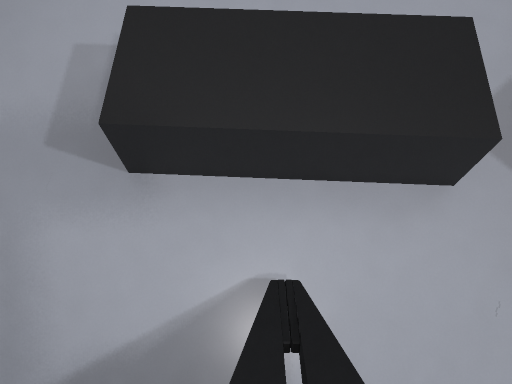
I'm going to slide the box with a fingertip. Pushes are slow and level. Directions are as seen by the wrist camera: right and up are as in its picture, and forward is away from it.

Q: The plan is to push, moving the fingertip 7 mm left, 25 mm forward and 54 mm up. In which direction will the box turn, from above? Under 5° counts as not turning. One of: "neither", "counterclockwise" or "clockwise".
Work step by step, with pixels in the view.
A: The push goes from (284, 283) to (263, 133).
In the view, it goes mostly up.
The center of mass is at (294, 97). Projected to the push's height, it's at (292, 114).
The push's line passes left of the center of mass.
Pushing up, left of the center of mass, turns it clockwise.
Answer: clockwise

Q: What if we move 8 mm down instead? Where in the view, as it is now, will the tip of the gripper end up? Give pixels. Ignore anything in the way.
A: (284, 306)

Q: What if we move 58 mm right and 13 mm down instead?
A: (455, 322)

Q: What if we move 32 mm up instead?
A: (284, 190)

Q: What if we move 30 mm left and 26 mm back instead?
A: (182, 305)

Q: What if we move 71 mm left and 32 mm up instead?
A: (74, 190)
